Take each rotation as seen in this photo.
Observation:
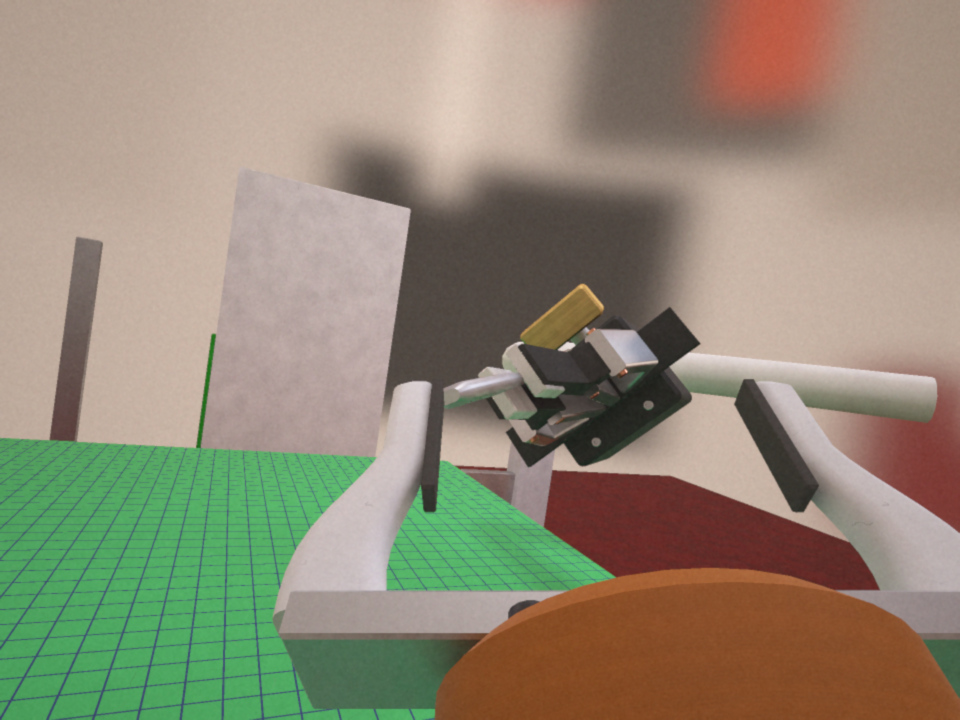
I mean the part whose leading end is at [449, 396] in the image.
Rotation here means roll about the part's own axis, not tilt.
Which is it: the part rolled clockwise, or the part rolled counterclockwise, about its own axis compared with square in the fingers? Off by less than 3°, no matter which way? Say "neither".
clockwise
